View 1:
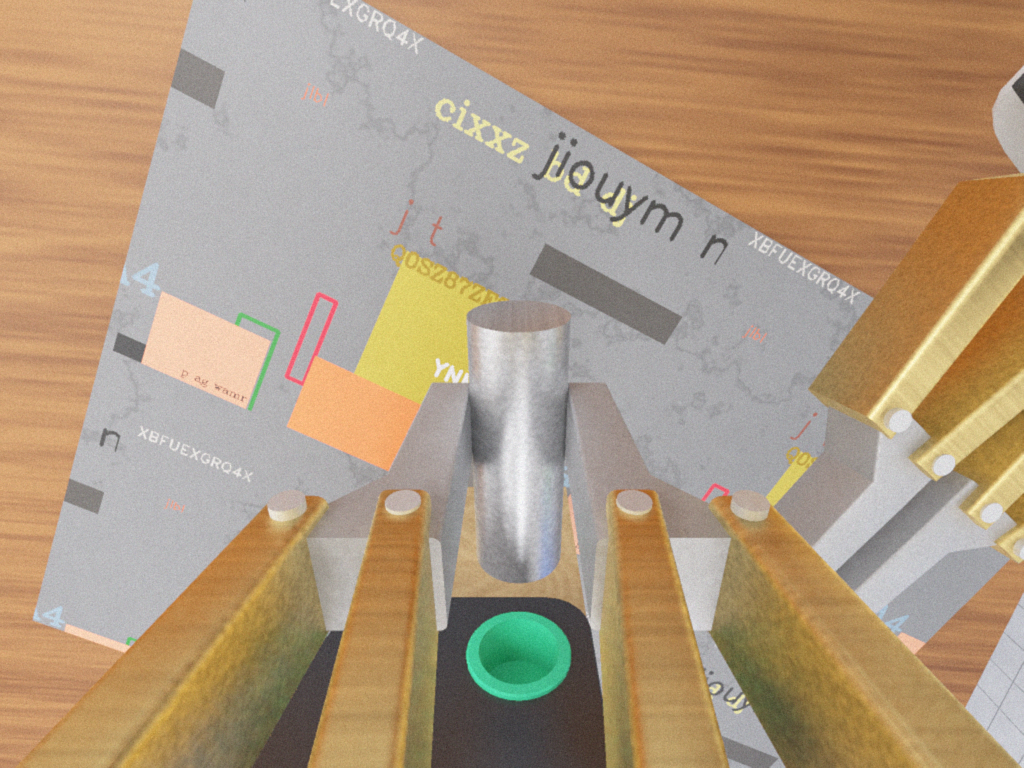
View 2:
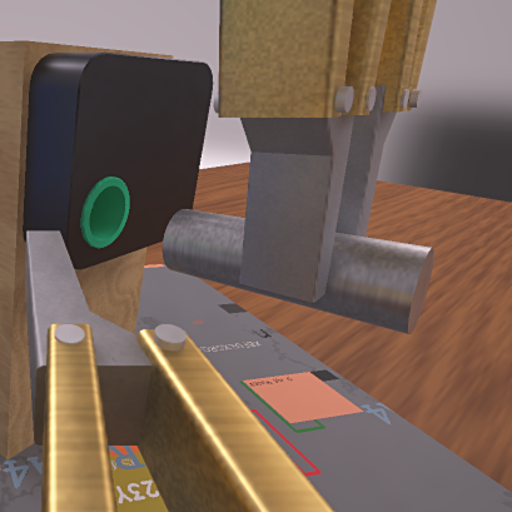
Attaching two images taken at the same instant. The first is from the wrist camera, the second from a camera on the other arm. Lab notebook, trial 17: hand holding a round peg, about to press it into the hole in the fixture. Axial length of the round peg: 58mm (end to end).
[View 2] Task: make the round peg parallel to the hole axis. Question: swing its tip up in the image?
Yes
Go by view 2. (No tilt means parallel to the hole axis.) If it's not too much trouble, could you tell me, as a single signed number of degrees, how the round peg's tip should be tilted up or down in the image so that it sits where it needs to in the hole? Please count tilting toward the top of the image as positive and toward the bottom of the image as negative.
+5°
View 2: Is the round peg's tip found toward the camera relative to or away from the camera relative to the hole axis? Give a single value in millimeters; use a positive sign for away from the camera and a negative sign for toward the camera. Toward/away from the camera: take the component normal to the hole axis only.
1
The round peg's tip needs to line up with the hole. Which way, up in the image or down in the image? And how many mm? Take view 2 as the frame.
1 mm up
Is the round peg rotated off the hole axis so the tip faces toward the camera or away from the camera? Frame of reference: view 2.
Away
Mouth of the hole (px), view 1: (518, 649)
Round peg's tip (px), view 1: (518, 551)
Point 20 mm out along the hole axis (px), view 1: (518, 585)
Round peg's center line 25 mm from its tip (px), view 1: (518, 462)
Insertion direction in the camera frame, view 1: [0.00, 0.94, 0.34]
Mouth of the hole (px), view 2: (108, 213)
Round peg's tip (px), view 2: (179, 239)
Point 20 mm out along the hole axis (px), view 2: (157, 228)
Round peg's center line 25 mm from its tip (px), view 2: (263, 257)
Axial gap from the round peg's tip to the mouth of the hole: 28 mm
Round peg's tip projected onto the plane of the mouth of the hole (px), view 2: (107, 217)
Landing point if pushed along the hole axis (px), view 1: (518, 644)
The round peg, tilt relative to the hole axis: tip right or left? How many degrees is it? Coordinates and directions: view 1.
0°
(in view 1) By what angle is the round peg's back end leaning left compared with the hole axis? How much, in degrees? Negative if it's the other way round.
0
